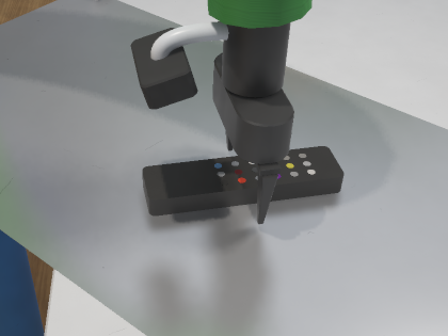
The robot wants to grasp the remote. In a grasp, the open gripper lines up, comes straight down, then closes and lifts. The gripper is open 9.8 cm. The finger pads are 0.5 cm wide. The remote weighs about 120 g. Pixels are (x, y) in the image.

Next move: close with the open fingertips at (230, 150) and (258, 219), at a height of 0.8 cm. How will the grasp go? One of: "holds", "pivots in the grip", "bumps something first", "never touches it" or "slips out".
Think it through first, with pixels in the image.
Way in: clear.
The fingers overlap it by 1.1 cm from their tips.
Width at the pads: 4.6 cm
Once gripped, the pads press on it head-on.
Weight: about 120 g
Center of mass: (242, 179), 0.1 cm horizontally from the middle of where it's gripped
The pads can hold that.
Answer: holds
